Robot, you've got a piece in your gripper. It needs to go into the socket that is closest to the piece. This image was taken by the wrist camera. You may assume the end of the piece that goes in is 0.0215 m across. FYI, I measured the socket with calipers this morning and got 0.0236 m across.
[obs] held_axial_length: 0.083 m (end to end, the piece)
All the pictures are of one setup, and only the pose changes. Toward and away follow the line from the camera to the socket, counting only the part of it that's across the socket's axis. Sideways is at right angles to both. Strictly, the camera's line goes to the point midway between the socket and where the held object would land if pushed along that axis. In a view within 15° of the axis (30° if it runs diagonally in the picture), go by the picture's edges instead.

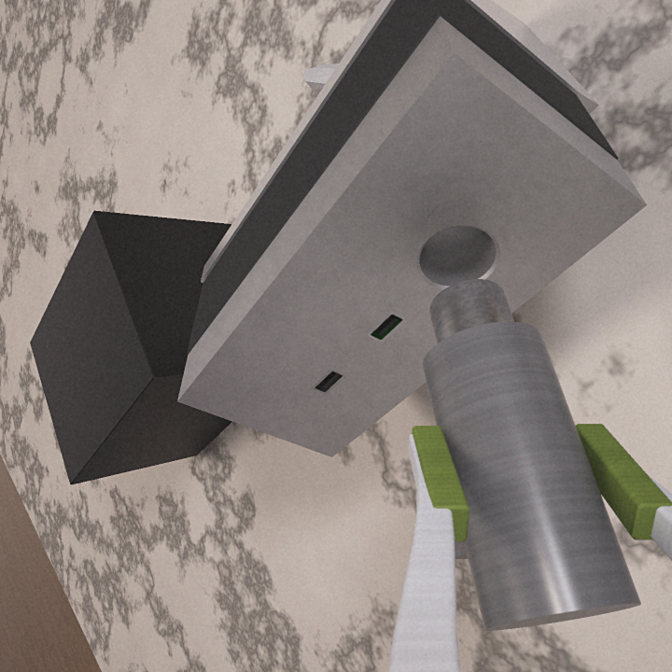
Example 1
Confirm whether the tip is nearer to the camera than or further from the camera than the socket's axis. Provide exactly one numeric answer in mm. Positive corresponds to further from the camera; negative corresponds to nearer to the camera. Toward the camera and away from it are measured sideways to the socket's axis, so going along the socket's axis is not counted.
-0.6
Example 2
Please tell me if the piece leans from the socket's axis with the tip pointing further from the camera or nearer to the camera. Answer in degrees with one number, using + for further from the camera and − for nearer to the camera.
-14
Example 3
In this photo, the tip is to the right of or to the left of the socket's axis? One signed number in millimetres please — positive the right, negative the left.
-0.6
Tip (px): [465, 301]
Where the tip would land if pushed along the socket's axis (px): [455, 258]
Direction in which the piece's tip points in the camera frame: [-0.13, -0.85, 0.52]

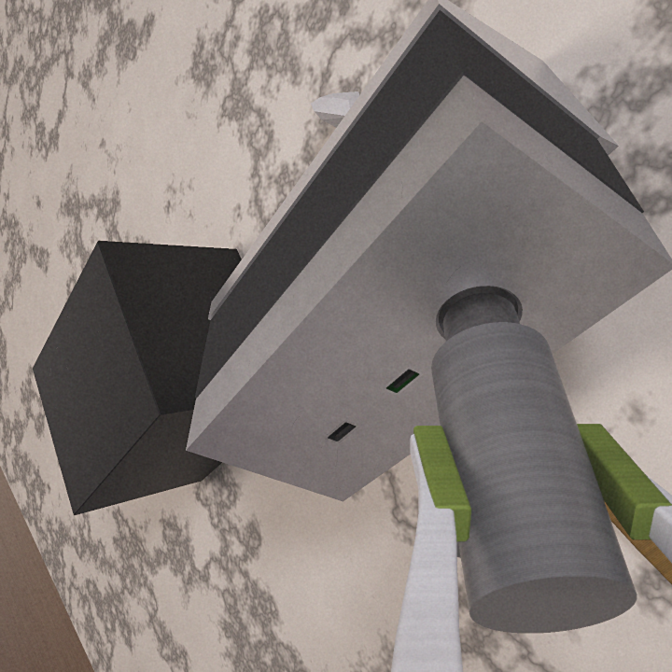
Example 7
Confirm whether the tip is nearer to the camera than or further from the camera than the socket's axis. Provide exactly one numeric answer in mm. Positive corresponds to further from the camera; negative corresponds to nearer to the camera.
0.0
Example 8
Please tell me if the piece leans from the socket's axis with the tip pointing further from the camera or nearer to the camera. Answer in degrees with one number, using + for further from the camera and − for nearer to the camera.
0
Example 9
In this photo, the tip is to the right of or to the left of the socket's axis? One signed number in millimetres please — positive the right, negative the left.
0.0
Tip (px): [478, 318]
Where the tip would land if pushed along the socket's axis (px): [478, 317]
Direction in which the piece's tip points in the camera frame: [-0.01, -0.72, 0.69]

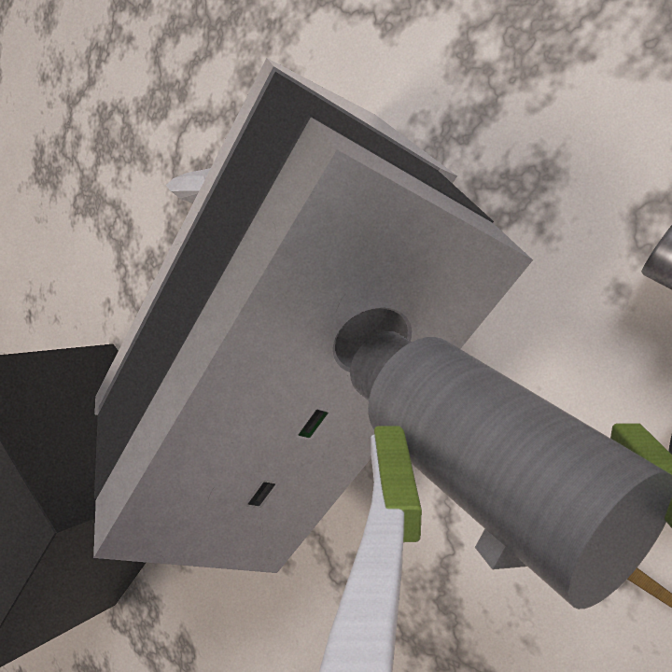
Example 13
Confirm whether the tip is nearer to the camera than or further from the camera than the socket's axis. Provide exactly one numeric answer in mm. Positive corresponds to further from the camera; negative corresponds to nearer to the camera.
+3.5
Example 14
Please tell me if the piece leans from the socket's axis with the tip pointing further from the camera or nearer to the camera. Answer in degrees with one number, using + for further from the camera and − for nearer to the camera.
+1
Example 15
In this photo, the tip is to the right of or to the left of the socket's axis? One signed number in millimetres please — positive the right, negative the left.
-1.6
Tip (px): [377, 362]
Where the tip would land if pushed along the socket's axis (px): [372, 352]
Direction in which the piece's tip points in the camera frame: [-0.54, -0.40, 0.75]

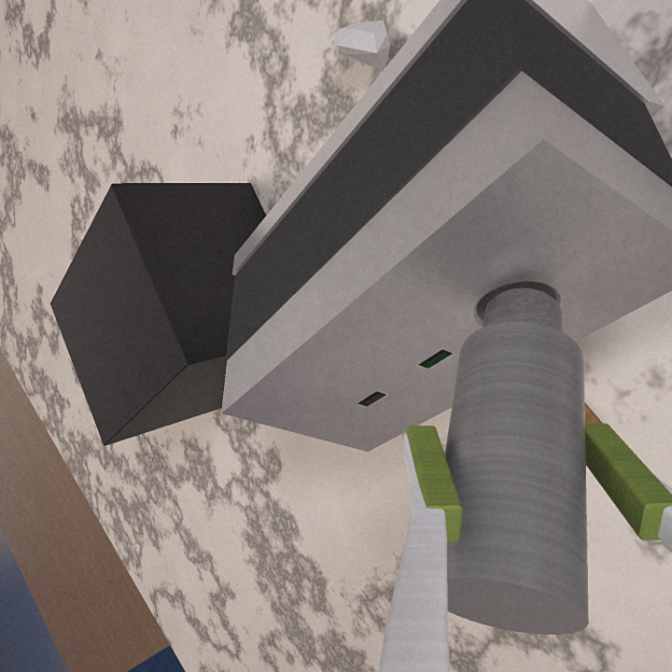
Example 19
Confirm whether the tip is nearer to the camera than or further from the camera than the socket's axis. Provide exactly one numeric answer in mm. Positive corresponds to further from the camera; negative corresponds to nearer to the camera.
-3.8
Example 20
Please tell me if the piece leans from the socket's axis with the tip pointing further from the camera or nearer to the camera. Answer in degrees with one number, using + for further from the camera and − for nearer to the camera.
+10
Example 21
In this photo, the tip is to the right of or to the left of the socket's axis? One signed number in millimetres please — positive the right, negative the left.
+1.5
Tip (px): [522, 312]
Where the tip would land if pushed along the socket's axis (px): [520, 299]
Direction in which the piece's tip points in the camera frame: [0.24, -0.76, 0.60]

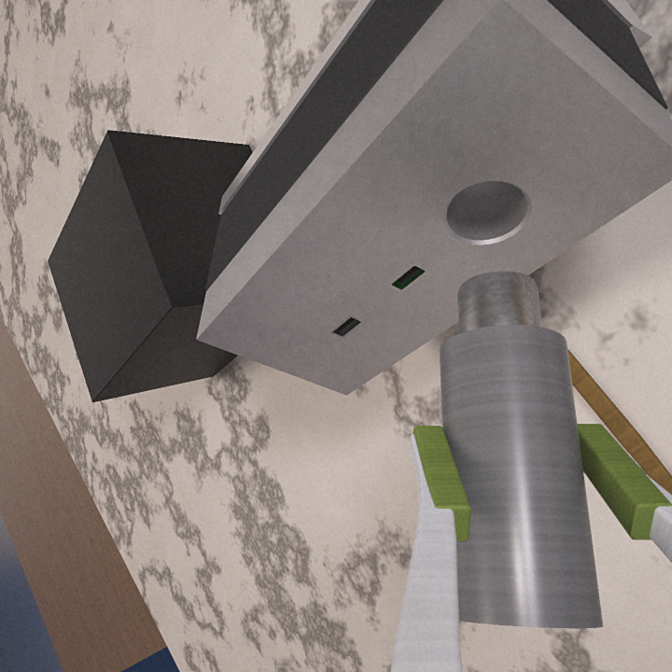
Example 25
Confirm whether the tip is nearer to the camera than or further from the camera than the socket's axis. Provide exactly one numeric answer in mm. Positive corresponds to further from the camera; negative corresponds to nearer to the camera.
+2.9
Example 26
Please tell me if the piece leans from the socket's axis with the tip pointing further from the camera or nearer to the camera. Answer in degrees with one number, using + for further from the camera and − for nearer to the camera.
-12
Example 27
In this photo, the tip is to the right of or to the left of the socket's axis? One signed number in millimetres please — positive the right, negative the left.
-0.6
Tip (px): [496, 288]
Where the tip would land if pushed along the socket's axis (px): [486, 221]
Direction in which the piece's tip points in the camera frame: [0.03, -0.92, 0.38]

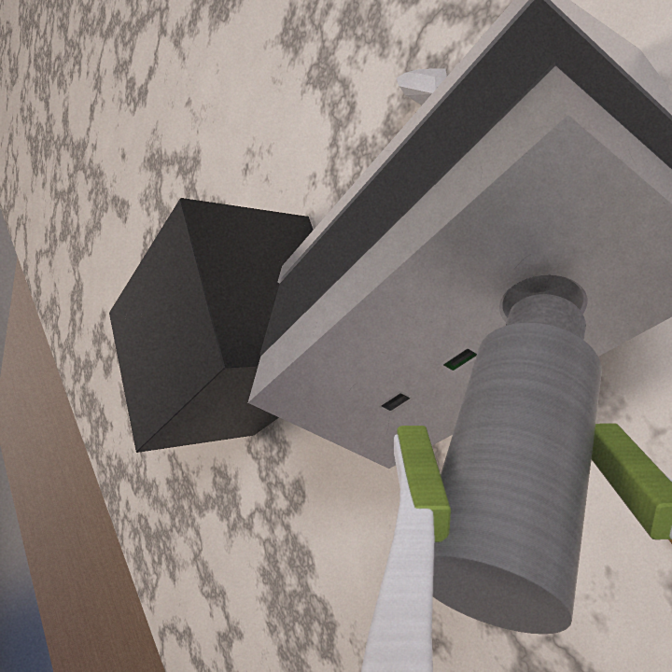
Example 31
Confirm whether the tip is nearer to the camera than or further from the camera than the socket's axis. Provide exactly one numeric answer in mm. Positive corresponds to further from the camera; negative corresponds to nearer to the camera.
-2.9
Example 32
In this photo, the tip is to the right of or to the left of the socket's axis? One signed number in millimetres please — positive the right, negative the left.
+0.6
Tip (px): [546, 320]
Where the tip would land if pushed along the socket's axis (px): [543, 299]
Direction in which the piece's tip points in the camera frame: [0.37, -0.71, 0.60]

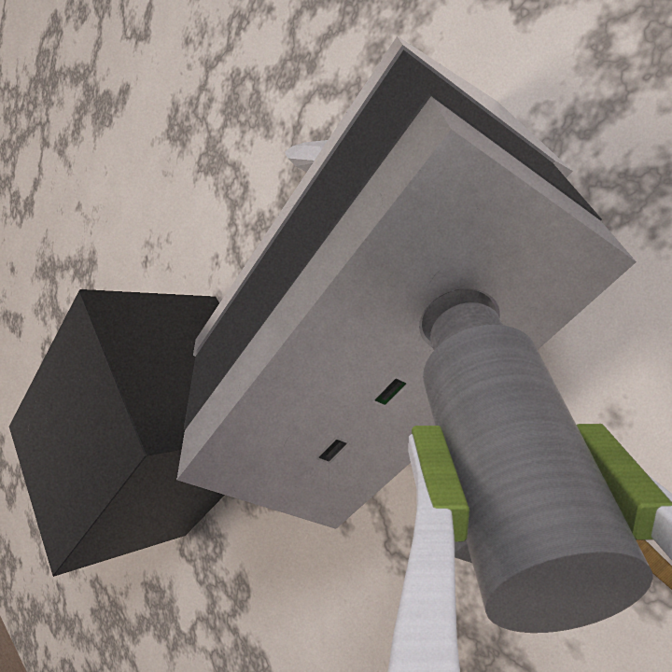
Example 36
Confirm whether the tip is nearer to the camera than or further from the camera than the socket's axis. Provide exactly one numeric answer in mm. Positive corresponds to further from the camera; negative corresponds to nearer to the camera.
-2.1
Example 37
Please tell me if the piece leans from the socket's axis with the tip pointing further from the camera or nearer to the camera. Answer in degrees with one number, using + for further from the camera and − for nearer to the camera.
0
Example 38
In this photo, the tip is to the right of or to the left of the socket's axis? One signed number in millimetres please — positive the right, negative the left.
+0.7
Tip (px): [464, 329]
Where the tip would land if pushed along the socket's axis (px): [459, 316]
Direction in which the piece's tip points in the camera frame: [-0.07, -0.64, 0.76]

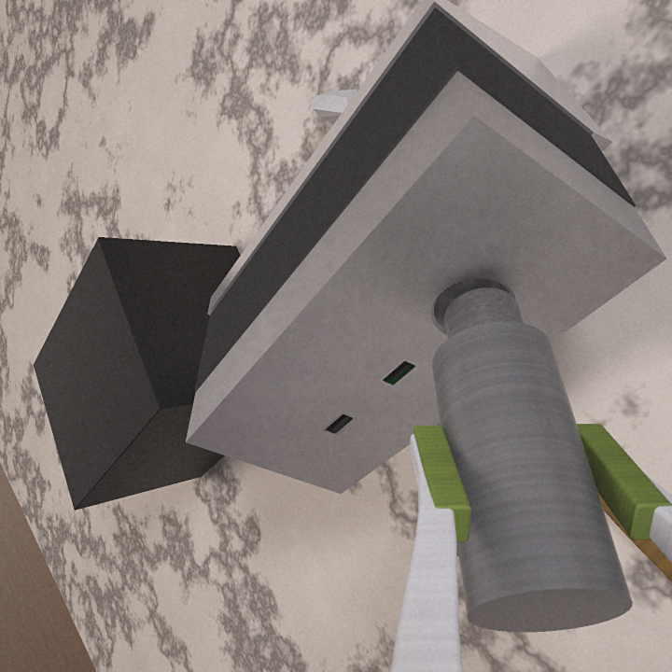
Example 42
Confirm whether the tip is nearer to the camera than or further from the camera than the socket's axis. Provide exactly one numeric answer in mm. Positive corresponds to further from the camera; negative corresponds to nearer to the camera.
-2.8
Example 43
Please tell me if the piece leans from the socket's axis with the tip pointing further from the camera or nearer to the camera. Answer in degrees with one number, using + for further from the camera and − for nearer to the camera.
-4
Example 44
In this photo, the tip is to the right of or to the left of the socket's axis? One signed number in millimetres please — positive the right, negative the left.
+1.9
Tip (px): [480, 312]
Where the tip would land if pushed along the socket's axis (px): [477, 302]
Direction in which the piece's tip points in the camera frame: [-0.01, -0.77, 0.64]
